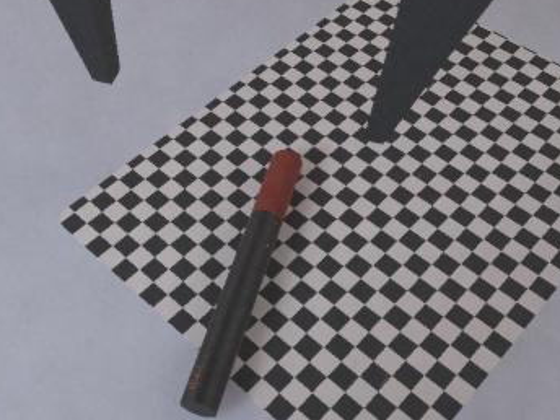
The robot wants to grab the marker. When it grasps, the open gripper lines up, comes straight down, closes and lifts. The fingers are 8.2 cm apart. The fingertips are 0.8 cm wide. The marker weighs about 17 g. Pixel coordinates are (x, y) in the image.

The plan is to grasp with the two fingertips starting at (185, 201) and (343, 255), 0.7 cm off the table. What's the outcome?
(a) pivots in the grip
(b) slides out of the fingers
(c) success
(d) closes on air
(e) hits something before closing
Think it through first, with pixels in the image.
Way in: clear.
The fingers overlap it by 0.9 cm from their tips.
Width at the pads: 1.6 cm
Once gripped, the pads press on it head-on.
Weight: about 17 g
Center of mass: (248, 269), 2.7 cm horizontally from the middle of where it's gripped
The pads can hold that.
Answer: c
